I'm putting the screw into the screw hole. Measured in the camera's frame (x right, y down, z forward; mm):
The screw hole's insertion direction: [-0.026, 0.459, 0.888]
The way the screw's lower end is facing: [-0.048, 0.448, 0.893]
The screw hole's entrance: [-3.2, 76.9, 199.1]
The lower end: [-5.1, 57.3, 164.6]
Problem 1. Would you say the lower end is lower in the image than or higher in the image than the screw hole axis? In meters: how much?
0.0016 m higher
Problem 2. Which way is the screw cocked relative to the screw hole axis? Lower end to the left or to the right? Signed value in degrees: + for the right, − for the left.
-1
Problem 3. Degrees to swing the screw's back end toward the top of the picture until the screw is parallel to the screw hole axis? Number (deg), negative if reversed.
1
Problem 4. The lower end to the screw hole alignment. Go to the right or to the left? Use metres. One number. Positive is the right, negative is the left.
0.0029
